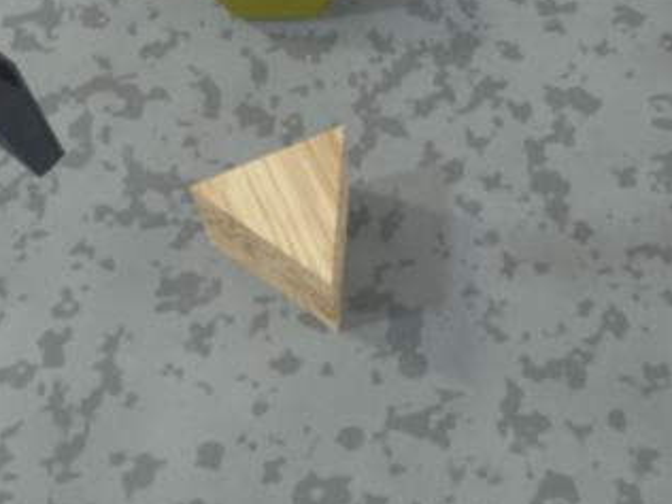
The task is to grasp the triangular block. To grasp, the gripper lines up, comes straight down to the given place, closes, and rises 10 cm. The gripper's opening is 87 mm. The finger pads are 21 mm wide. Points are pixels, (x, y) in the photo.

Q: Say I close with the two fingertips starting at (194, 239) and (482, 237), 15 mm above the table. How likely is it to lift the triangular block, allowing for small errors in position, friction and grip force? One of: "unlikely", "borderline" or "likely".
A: borderline
